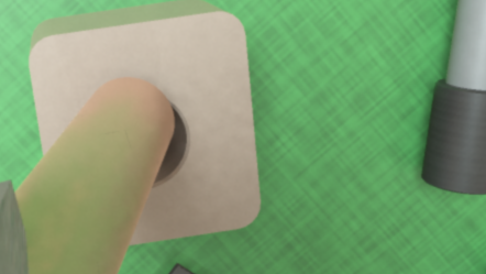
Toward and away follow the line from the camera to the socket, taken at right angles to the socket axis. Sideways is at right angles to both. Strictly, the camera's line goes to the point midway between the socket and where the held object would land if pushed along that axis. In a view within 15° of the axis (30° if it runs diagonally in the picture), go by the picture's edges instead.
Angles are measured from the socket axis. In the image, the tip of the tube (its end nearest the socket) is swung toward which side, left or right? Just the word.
right
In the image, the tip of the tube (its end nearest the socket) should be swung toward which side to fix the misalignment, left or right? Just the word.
left
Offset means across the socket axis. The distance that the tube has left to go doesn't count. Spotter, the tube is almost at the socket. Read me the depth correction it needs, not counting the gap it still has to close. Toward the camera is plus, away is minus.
-5.7 mm
